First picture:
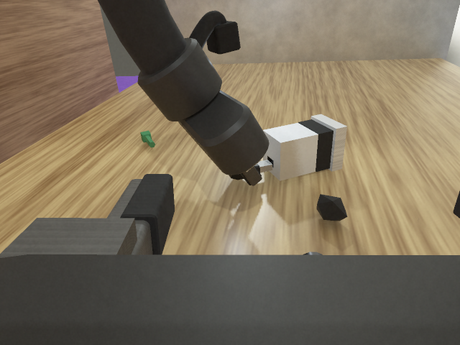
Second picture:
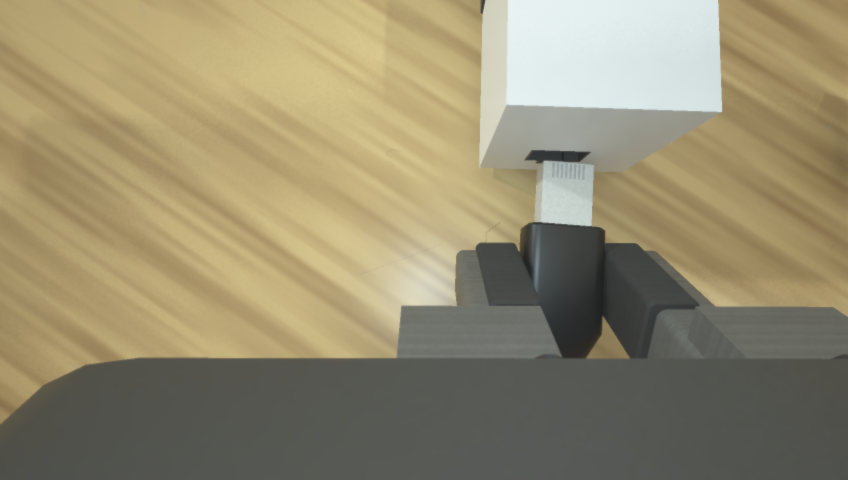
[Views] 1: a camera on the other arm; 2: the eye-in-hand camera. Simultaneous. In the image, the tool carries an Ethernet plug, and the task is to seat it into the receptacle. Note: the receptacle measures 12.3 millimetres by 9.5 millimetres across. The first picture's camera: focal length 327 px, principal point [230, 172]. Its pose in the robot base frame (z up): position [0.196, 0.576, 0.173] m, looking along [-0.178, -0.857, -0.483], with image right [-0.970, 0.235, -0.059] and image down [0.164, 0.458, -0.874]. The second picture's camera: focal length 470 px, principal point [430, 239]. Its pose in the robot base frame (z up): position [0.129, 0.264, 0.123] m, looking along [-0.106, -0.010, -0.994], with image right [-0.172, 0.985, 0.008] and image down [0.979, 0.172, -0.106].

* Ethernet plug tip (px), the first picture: [270, 164]
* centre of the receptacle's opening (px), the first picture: [270, 161]
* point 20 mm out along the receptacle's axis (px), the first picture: [253, 165]
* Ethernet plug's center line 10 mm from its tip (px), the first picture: [261, 166]
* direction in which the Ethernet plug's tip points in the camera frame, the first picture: [0.95, -0.19, 0.26]
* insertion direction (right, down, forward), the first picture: [0.93, -0.23, 0.30]
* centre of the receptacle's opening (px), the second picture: [556, 156]
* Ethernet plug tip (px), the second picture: [564, 165]
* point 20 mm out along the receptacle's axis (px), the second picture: [556, 241]
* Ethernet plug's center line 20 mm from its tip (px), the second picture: [560, 248]
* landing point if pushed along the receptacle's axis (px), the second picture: [564, 159]
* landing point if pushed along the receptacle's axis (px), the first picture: [271, 164]
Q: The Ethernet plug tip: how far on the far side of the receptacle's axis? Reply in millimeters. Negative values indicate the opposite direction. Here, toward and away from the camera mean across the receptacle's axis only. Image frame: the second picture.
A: 3
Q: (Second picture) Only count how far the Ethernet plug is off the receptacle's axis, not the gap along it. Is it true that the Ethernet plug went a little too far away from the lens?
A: Yes
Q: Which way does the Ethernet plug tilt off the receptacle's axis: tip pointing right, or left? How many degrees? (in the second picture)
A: right, 2 degrees
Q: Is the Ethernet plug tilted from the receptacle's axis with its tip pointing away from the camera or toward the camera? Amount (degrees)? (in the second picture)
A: away, 2 degrees
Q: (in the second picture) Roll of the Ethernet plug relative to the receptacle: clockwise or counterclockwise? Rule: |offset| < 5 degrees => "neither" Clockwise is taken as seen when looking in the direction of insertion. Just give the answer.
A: neither
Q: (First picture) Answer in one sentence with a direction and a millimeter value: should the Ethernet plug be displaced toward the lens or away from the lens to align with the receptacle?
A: It should be displaced 1 mm away from the lens.
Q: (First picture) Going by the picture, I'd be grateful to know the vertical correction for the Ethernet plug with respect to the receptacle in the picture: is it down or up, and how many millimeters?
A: Up, 3 mm
